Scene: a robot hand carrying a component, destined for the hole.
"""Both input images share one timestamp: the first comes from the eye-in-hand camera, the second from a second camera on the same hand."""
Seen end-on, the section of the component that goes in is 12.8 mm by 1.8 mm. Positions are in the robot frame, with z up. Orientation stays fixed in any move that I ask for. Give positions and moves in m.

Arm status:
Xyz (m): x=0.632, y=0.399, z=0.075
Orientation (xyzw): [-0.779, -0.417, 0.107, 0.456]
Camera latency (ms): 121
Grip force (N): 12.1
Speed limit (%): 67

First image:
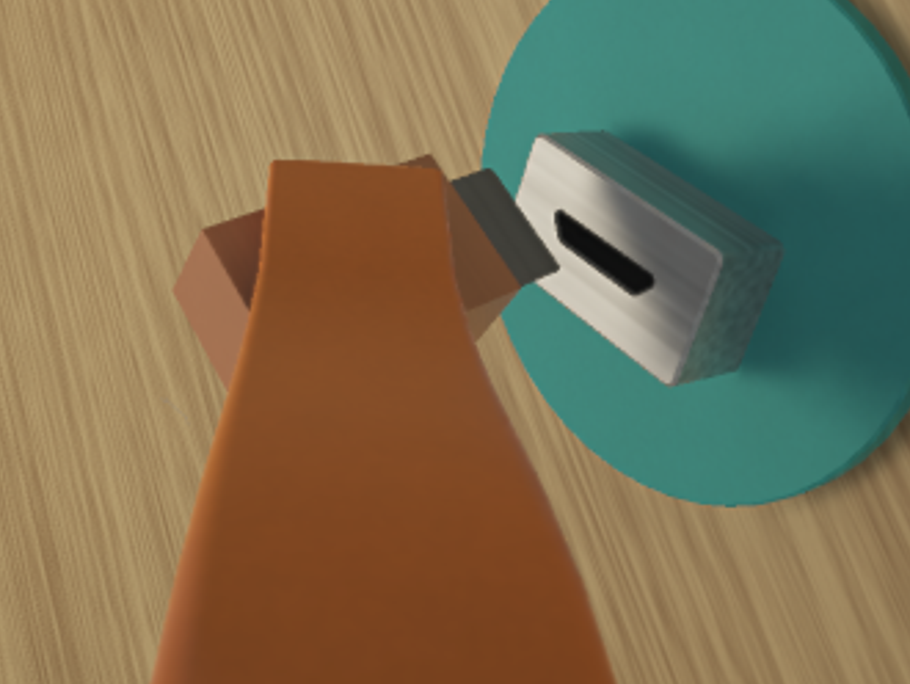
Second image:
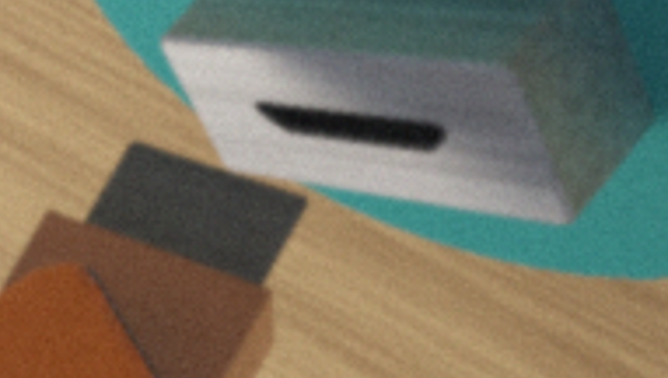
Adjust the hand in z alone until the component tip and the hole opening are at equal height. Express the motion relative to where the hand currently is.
x=0.000, y=0.000, z=-0.008
